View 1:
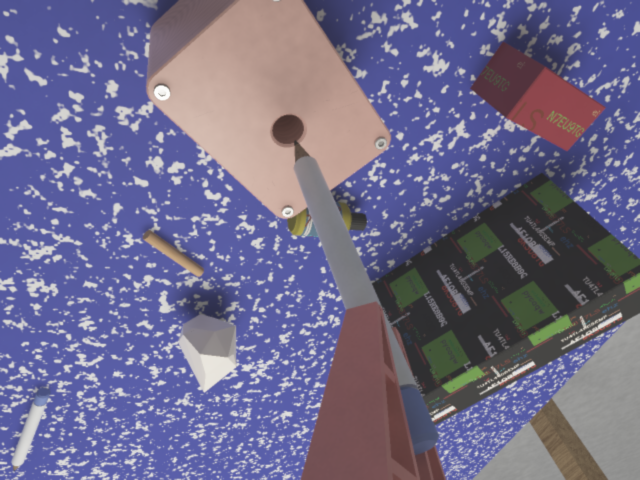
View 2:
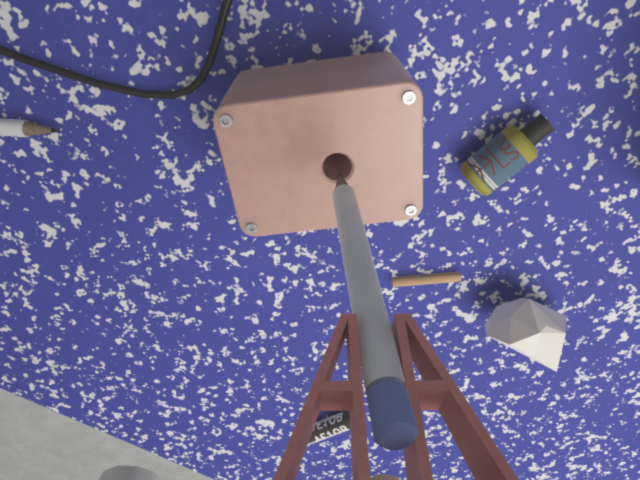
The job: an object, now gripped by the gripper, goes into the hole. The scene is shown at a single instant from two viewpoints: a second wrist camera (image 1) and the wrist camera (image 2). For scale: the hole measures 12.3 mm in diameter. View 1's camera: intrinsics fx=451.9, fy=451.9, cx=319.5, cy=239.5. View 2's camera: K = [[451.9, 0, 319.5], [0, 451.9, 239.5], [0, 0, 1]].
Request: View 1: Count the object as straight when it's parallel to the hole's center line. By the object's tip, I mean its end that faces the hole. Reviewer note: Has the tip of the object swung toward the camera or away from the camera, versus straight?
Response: The tip has swung 3° toward the camera.
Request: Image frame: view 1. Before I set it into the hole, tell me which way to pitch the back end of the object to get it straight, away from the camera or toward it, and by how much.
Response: Toward the camera by 3°
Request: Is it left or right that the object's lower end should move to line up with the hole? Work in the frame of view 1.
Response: left
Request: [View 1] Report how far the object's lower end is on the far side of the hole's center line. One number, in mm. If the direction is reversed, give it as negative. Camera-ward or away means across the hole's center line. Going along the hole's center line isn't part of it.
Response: 0.4
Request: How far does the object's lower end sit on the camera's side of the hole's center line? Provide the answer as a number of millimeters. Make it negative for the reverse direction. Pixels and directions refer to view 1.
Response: -0.4
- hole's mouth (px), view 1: (288, 130)
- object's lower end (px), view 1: (295, 141)
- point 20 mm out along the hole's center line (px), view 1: (300, 157)
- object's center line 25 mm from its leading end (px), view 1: (311, 181)
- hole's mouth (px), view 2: (337, 168)
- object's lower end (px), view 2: (339, 174)
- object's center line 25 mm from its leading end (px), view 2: (346, 206)
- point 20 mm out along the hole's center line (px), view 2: (339, 190)
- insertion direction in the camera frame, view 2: [-0.01, -0.54, 0.84]
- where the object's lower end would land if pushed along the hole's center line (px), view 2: (338, 166)
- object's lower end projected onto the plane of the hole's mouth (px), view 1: (290, 130)
